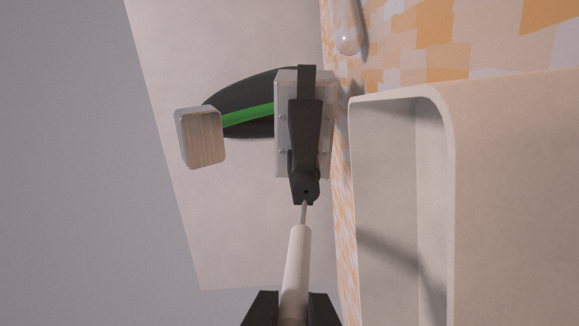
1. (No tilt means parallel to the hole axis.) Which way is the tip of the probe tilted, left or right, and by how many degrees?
Right, 4.0 degrees
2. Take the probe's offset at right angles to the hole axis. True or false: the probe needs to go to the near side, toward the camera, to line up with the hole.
False
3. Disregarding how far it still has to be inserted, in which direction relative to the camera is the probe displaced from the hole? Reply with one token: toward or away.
toward
